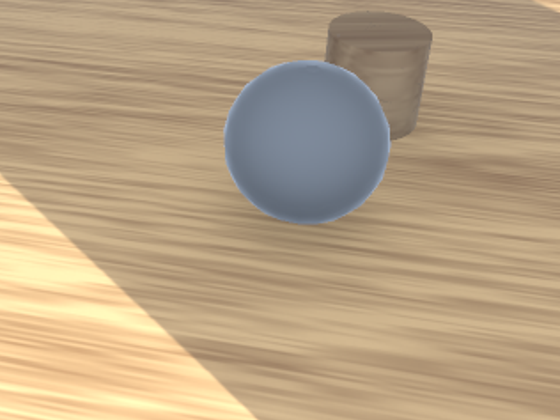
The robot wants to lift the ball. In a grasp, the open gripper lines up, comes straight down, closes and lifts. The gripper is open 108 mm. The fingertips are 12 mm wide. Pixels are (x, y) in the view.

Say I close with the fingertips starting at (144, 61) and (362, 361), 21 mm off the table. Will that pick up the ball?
No.
